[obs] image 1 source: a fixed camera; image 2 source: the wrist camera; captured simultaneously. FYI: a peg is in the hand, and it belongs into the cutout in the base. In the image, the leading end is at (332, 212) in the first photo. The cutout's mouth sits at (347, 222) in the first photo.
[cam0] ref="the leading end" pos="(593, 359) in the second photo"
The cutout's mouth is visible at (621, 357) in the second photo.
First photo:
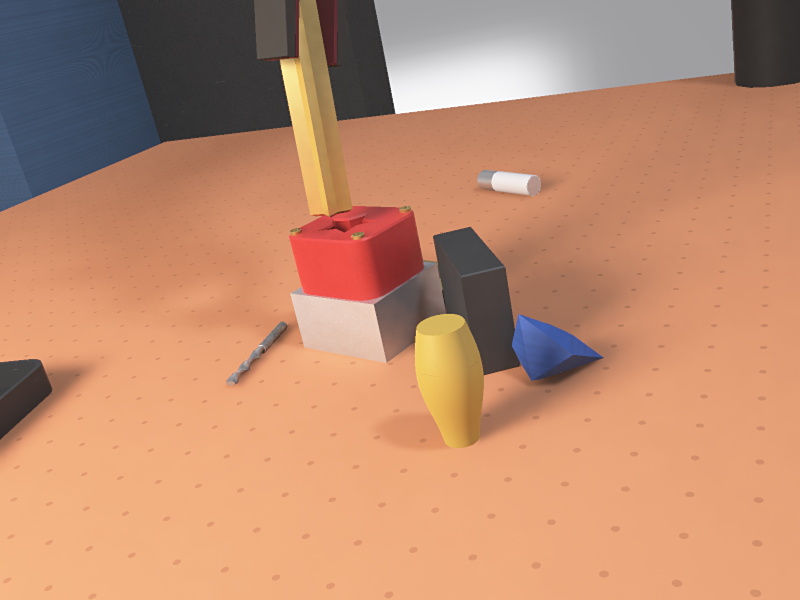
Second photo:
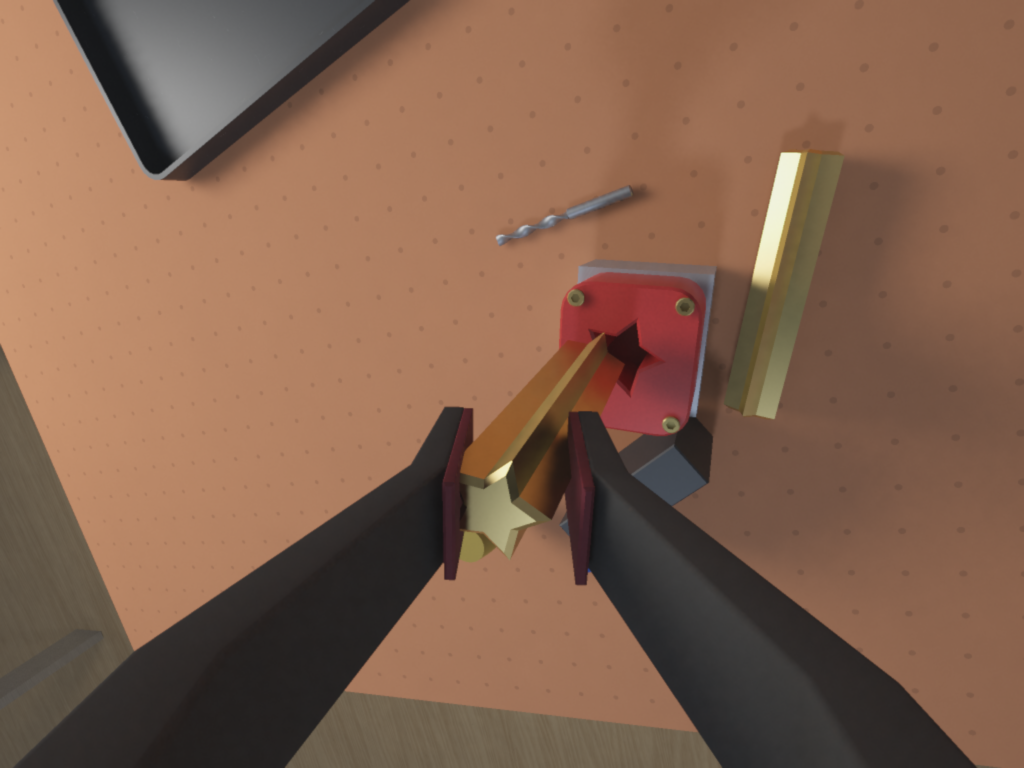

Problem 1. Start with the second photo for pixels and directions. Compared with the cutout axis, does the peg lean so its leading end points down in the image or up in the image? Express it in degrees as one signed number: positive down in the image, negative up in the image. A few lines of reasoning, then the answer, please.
Leading end at (593, 359)
50 mm back along its center line: (555, 415)
If it were straight, that would be at (547, 410)
The difference has a component of 3.6 px down in the image
At about 3.86 px/mm, that's 3.6 / 3.86 = 0.9 mm
Its back end leans asin(0.9 / 50) = 1° that way, so its leading end points up in the image
Answer: -1
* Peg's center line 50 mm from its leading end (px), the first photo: (312, 102)
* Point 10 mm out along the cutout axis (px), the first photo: (342, 202)
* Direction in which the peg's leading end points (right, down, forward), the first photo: [0.15, 0.92, 0.36]
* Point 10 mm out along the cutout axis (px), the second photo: (615, 364)
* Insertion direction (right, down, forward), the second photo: [0.35, -0.29, 0.89]
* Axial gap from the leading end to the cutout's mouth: 7.7 mm
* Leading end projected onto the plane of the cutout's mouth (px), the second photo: (598, 353)
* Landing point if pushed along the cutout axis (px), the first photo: (336, 228)
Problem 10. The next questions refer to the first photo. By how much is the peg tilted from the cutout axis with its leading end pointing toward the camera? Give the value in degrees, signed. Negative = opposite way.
1
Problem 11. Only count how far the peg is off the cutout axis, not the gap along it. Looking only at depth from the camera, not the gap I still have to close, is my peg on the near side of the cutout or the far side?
It's on the near side.
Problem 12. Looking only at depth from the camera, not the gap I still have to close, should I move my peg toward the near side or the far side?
Toward the far side.
